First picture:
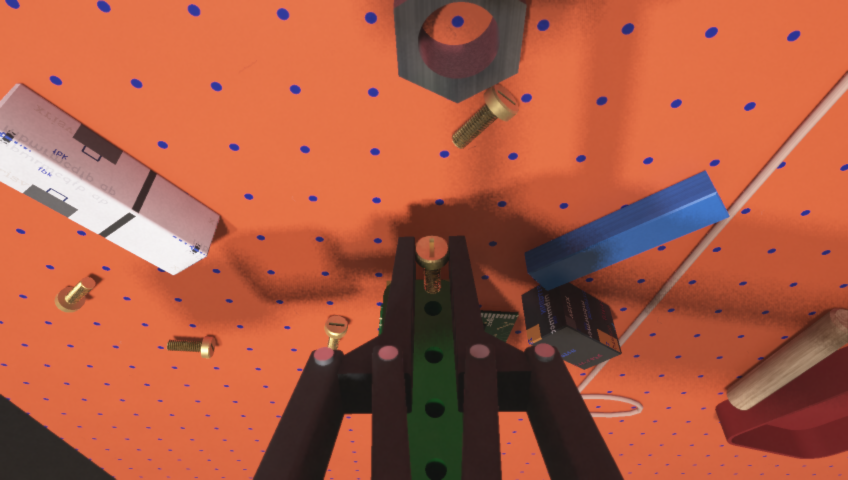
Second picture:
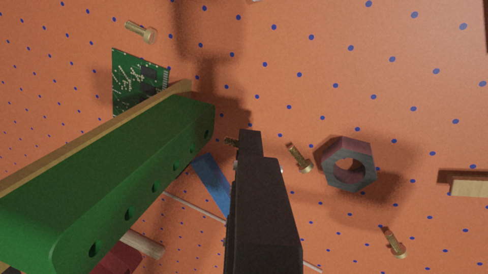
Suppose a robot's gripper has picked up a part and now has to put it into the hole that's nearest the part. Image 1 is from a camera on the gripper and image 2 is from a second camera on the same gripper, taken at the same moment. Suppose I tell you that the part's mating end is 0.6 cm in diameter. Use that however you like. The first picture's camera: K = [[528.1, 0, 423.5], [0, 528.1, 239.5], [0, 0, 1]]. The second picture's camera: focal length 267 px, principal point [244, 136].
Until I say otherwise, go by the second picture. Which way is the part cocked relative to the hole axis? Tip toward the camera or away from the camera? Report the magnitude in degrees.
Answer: 0°

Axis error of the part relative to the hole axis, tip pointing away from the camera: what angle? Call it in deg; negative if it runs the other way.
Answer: 0

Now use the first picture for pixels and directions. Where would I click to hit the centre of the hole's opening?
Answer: [433, 308]

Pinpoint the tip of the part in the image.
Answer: [432, 287]

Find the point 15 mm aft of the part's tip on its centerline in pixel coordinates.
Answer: [432, 261]

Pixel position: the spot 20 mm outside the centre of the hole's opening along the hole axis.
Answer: [432, 276]

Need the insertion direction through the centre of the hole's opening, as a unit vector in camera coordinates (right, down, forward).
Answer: [0.02, 0.64, 0.77]

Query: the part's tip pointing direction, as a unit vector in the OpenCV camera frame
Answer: [0.02, 0.64, 0.77]

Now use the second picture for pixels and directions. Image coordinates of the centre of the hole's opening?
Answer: [206, 134]

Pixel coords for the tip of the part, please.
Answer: [225, 139]

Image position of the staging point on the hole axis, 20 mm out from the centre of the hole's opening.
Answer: [233, 142]

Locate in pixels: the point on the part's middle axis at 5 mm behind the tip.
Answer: [232, 142]

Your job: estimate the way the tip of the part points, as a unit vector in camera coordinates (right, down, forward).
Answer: [-0.94, -0.27, 0.22]

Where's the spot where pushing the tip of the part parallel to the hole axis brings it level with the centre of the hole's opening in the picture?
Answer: [206, 134]

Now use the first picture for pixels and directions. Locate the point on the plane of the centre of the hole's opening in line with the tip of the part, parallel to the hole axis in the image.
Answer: [433, 308]
